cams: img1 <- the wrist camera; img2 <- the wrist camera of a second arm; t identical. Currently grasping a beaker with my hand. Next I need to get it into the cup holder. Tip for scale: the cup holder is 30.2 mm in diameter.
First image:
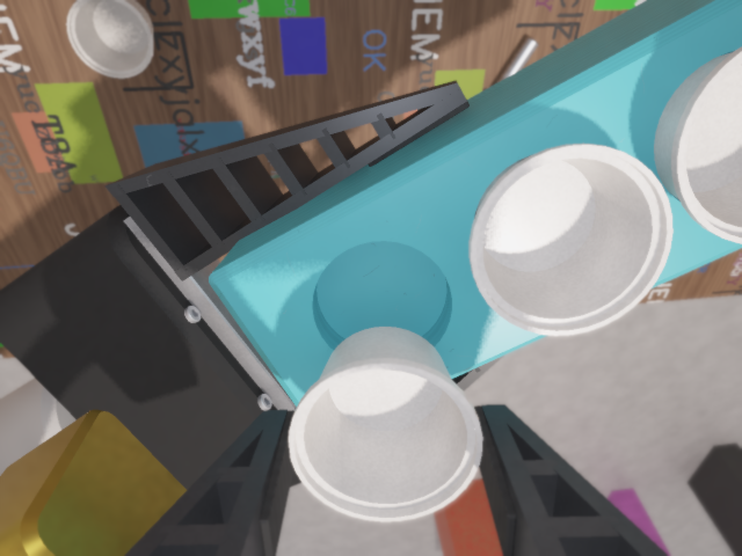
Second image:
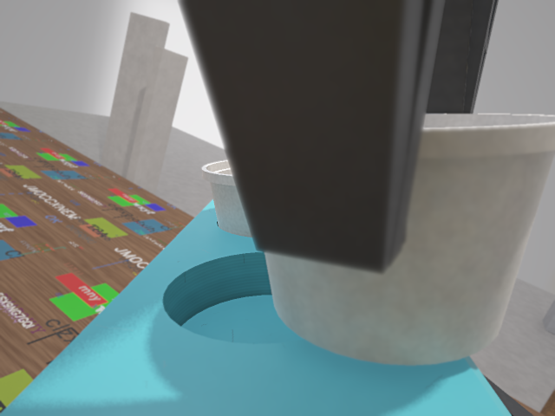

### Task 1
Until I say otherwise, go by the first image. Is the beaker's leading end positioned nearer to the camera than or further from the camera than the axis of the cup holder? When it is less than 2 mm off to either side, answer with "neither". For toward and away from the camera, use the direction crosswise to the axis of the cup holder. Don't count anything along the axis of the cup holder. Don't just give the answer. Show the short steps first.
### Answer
The first image: leading end at (385, 381), cup holder at (382, 307)
The second image: leading end at (379, 296), cup holder at (265, 286)
Let g be the gap along the axis, d the offset away from the first image's camera, and s the offset to the right in the first image
s ≈ 0.1 mm
In the first image it looks 16.5 mm out along the axis: 0.41 g + 0.91 d = 16.5
In the second image it looks -1.8 mm out along the axis: 0.91 g - 0.22 d + 0.36 s = -1.8
Solving: g = 2.1 mm, d = 17.2 mm
Final answer: Further
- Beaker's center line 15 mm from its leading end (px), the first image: (385, 423)
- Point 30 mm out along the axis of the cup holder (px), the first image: (384, 384)
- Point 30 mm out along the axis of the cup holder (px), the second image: (260, 78)
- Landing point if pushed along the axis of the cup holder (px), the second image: (378, 311)
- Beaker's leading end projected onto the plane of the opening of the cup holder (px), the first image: (385, 376)
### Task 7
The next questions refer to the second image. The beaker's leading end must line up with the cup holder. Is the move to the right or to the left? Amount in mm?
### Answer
15.8 mm left
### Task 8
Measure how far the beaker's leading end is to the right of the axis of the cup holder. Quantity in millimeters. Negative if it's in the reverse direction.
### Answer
15.8
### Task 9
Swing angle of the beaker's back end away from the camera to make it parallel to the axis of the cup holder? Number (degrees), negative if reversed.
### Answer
1
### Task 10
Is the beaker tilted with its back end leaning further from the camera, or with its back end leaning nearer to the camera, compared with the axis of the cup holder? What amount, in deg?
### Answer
1° nearer
